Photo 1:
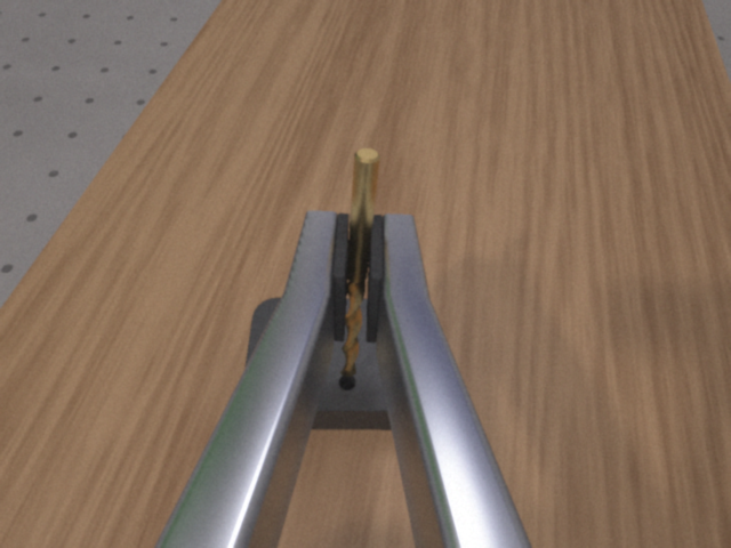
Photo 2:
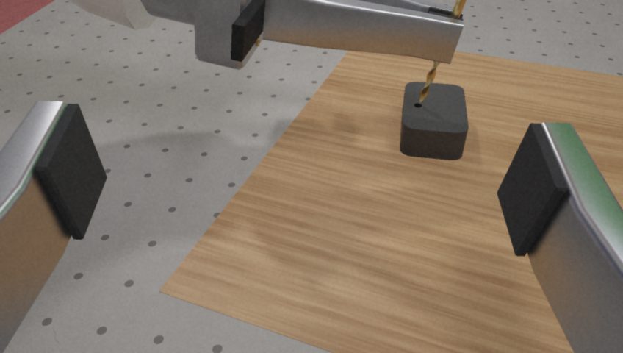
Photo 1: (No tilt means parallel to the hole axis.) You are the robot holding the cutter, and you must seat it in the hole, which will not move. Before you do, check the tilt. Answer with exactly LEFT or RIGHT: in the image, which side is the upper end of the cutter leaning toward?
RIGHT
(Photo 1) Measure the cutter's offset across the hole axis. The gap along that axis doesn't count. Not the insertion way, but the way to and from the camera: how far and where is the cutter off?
1.4 mm too far from the camera
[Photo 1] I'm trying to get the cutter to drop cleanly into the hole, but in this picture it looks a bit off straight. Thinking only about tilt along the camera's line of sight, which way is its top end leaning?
Away from the camera
